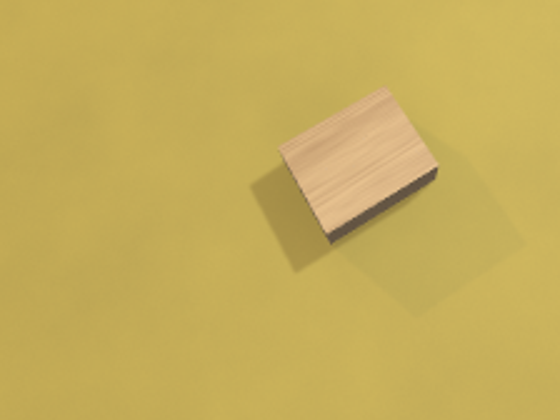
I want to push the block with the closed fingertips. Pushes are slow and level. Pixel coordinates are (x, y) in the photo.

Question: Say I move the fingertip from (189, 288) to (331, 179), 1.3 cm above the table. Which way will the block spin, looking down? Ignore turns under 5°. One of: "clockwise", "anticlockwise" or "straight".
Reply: straight

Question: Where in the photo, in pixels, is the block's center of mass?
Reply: (358, 163)

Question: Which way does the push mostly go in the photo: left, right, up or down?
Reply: right
